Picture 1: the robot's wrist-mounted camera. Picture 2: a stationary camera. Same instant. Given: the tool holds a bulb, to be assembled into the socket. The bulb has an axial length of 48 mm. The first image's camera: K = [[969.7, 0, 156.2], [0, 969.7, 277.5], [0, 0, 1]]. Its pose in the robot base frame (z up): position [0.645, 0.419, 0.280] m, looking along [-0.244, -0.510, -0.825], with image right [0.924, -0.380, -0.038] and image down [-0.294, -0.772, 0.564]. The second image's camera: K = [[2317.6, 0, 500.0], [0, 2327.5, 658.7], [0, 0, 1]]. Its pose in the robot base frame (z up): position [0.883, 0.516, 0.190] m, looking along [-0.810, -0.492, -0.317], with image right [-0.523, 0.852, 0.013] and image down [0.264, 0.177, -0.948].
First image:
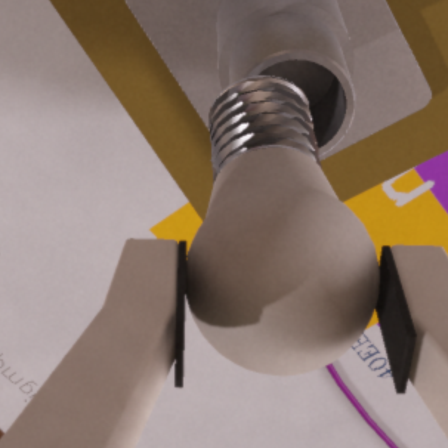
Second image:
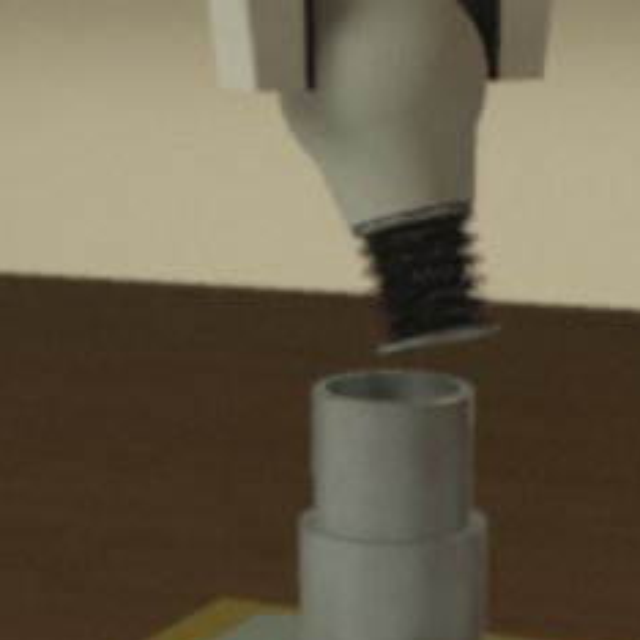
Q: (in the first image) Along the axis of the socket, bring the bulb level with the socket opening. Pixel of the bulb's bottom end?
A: [257, 99]
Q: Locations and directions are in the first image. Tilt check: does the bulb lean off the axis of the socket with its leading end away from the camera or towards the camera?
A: towards
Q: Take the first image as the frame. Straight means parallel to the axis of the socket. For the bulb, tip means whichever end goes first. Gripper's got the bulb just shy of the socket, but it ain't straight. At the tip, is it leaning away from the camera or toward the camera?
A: Toward
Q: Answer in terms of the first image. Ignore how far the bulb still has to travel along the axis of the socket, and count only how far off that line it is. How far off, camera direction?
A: 3 mm too close to the camera.
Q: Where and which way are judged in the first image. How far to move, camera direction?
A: 3 mm away from the camera.
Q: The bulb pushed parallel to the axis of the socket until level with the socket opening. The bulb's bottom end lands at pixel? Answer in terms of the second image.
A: [439, 383]
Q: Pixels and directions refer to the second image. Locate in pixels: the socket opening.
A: [392, 386]
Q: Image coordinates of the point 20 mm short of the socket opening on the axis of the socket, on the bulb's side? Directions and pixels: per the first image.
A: [304, 164]
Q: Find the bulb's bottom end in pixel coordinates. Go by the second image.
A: [439, 344]
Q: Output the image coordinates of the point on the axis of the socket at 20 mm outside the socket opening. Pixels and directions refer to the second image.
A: [392, 232]
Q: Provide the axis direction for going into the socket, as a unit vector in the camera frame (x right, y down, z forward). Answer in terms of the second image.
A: [-0.01, 0.95, 0.32]
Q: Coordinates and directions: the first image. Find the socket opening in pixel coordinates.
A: [293, 109]
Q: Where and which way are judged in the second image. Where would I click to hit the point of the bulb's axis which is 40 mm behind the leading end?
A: [373, 38]
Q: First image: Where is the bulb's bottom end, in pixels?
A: [258, 112]
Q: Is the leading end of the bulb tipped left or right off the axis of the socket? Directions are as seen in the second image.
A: right
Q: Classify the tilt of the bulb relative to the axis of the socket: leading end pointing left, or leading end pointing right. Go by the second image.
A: right
